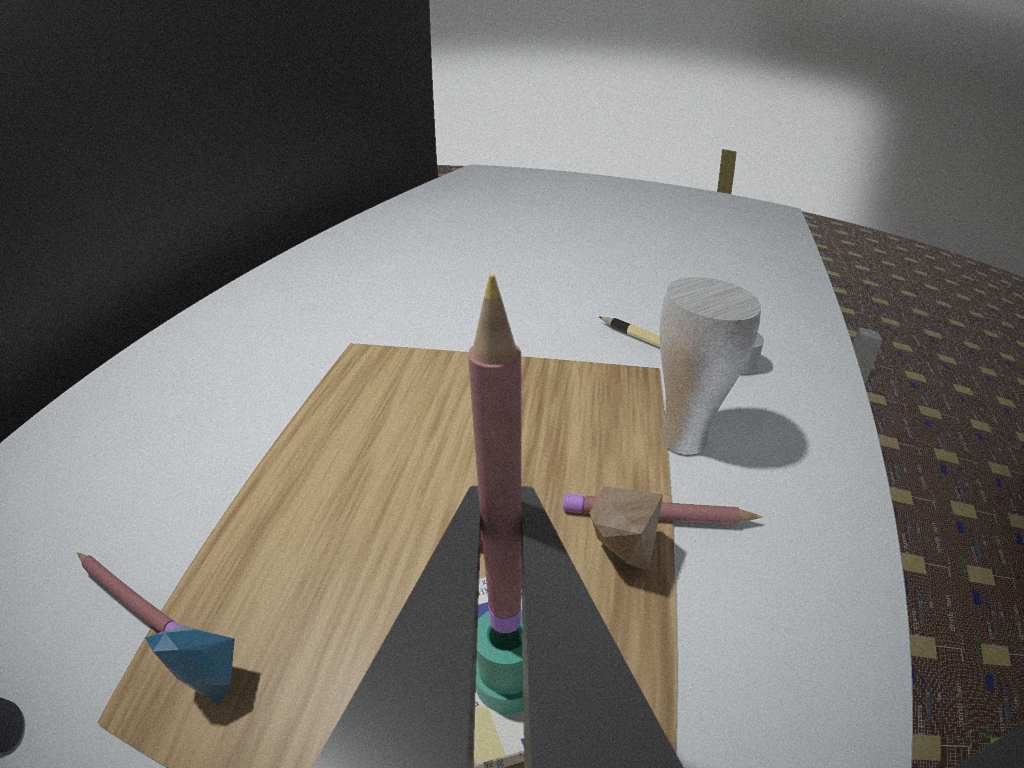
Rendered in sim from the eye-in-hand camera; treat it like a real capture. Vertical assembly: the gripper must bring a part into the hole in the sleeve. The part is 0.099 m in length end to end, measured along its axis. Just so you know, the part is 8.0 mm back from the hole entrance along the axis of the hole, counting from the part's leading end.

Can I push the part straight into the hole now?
Yes. It's lined up and straight, so guide it straight in.

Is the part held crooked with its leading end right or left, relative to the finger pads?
Right
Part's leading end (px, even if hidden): [505, 621]
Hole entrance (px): [506, 634]
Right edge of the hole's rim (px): [524, 633]
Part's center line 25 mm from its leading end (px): [503, 571]
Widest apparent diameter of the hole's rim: 35 px
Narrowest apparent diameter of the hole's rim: 30 px
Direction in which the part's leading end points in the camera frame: [0.01, 0.82, 0.58]
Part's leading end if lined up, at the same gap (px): [505, 621]
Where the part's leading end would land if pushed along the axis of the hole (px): [506, 634]
